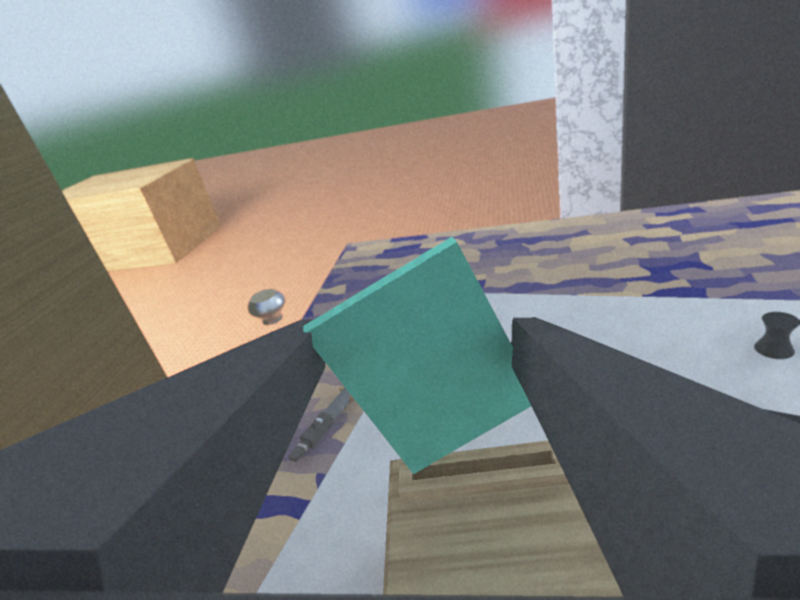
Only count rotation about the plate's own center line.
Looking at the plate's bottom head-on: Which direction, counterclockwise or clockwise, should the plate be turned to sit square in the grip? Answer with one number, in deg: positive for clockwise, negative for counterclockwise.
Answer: -14
